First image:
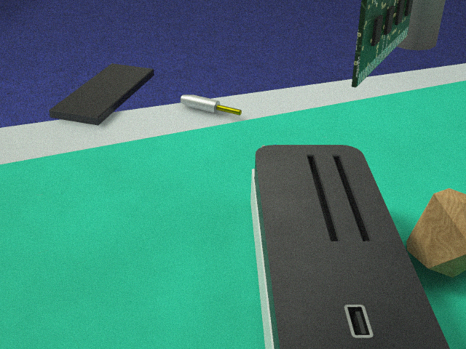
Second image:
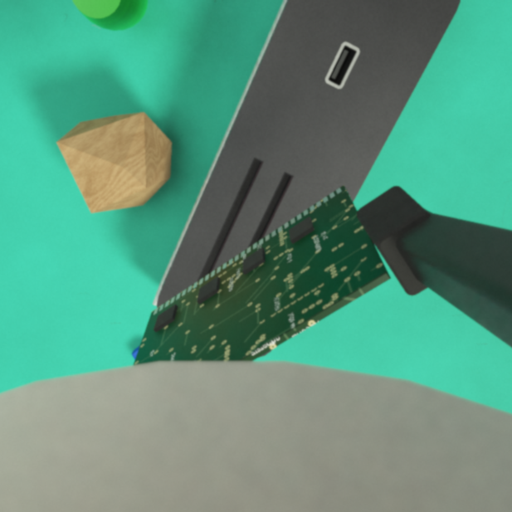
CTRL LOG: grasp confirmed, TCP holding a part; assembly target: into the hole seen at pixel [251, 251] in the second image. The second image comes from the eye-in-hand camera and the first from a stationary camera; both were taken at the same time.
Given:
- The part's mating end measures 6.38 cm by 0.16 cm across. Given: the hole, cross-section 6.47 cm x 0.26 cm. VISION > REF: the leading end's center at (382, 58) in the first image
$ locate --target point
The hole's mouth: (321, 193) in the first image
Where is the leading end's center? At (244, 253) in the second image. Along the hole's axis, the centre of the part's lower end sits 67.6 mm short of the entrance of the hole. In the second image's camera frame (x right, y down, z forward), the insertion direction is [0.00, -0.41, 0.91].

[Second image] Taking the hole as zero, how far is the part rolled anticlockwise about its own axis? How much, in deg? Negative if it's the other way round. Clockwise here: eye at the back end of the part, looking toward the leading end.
-30
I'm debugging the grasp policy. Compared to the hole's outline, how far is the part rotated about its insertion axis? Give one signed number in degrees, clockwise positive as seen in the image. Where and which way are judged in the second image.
30°
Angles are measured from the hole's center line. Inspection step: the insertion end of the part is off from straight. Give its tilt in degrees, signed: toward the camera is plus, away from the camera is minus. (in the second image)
3°
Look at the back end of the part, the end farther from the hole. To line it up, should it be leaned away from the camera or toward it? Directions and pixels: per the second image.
Toward it
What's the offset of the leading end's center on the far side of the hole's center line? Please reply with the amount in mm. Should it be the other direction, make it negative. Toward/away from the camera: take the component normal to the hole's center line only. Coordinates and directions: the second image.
-21.5
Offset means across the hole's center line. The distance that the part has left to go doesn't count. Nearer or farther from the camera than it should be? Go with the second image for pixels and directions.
nearer
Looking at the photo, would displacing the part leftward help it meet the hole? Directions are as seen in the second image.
No
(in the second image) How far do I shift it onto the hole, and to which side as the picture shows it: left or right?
2.2 mm to the right
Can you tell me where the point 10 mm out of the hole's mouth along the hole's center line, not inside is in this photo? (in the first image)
(323, 173)
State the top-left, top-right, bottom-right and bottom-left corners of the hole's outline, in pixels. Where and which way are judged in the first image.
(307, 155), (313, 155), (338, 240), (331, 240)
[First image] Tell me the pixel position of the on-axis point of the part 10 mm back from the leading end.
(386, 29)
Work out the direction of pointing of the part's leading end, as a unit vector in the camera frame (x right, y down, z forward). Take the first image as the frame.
[-0.01, 0.87, 0.49]
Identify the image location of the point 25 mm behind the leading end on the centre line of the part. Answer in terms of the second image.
(242, 291)
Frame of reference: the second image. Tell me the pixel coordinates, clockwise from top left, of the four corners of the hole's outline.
(285, 174), (291, 177), (220, 321), (214, 319)
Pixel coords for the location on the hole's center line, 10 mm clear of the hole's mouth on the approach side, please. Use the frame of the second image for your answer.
(251, 260)
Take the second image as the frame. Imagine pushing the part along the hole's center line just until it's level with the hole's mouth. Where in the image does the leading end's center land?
(244, 196)
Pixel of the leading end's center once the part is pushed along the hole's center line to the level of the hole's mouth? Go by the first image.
(357, 218)
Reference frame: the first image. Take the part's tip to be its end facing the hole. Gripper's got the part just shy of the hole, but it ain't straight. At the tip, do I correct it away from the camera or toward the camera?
Away
